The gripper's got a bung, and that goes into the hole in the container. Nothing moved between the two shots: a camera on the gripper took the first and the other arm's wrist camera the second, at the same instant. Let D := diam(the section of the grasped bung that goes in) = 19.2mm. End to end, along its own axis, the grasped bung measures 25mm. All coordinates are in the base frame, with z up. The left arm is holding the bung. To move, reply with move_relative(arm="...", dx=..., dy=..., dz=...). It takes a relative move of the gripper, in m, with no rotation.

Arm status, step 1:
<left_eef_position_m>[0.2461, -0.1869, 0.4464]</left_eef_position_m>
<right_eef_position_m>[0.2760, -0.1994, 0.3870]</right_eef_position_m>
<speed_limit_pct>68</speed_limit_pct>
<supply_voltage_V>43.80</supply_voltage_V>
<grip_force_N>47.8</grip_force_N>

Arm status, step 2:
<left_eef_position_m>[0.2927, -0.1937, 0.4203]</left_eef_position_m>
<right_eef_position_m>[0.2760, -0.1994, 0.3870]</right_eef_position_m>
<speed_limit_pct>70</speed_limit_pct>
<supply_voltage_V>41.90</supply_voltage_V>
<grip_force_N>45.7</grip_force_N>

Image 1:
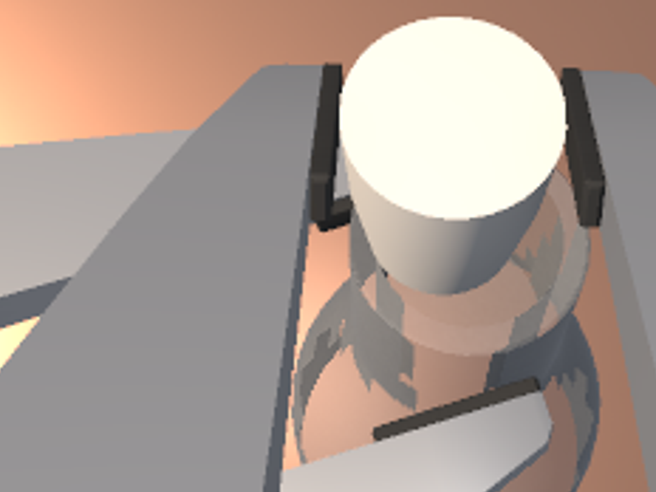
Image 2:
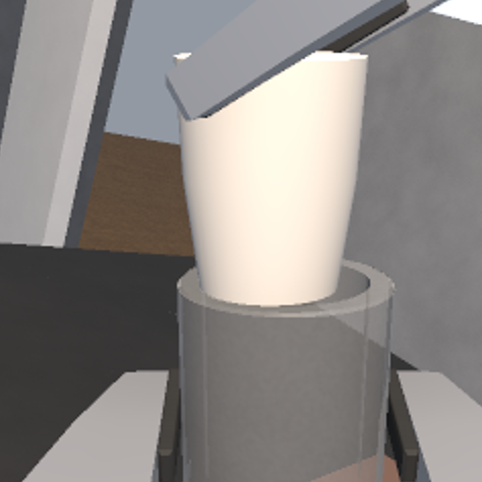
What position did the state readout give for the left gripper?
[0.2927, -0.1937, 0.4203]
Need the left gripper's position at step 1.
[0.2461, -0.1869, 0.4464]
